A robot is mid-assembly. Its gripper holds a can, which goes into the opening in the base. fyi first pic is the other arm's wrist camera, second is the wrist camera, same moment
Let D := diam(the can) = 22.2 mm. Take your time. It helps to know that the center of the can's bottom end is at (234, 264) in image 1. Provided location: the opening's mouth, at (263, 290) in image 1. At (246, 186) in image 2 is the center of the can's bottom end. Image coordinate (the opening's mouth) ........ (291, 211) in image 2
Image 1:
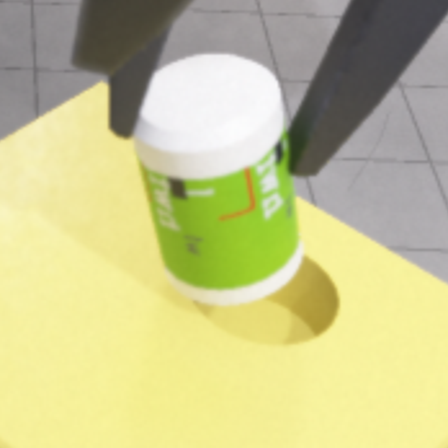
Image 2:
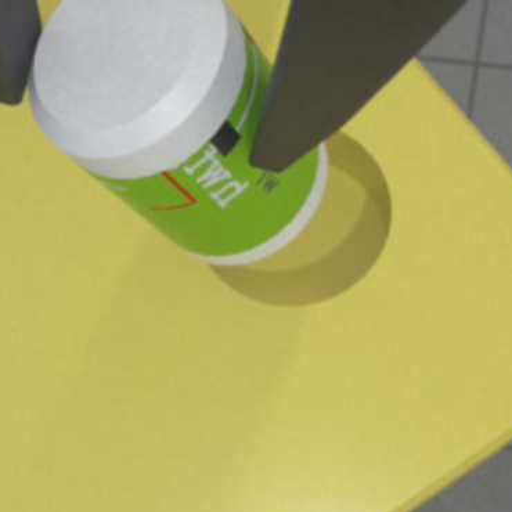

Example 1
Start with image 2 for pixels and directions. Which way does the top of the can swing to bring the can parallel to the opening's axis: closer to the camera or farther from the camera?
Closer
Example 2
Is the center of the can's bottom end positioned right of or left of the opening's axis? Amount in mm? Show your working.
Bottom at (246, 186), opening at (291, 211)
Gap along the axis ≈ 4.7 mm
Pushed straight in, it lands at (248, 199)
Its miss has a component of 40.6 px left
Scale that way ≈ 7.92 px/mm
Offset = 40.6 / 7.92 = 5.1 mm
Answer: 5.1 mm left
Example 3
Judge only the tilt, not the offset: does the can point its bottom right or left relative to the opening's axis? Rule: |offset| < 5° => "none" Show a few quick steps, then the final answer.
Bottom at (246, 186)
30 mm back along its center line: (135, 68)
If it were straight, that would be at (225, 76)
The difference has a component of 89.7 px left
At about 10.06 px/mm, that's 89.7 / 10.06 = 8.9 mm
Its top leans asin(8.9 / 30) = 17° that way, so its bottom points right
Answer: Right
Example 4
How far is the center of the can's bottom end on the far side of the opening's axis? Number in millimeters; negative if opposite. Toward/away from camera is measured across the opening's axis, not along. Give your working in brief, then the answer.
Image 2: bottom at (246, 186), opening at (291, 211)
Image 1: bottom at (234, 264), opening at (263, 290)
Let g be the gap along the axis, d the offset away from image 2's camera, and s the offset to the right in image 2
s ≈ -5.1 mm
In image 2 it looks 3.6 mm out along the axis: 0.34 g + 0.94 d + 0.05 s = 3.6
In image 1 it looks 2.8 mm out along the axis: 0.74 g + 0.54 d + 0.4 s = 2.8
Solving: g = 4.8 mm, d = 2.4 mm
Answer: 2.4
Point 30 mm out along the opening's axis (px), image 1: (303, 144)
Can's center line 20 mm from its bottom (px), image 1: (215, 169)
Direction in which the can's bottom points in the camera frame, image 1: [0.26, 0.71, 0.65]
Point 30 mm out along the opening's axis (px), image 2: (283, 111)
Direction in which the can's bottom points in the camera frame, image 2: [0.45, 0.28, 0.85]
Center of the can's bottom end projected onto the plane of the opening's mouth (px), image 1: (228, 285)
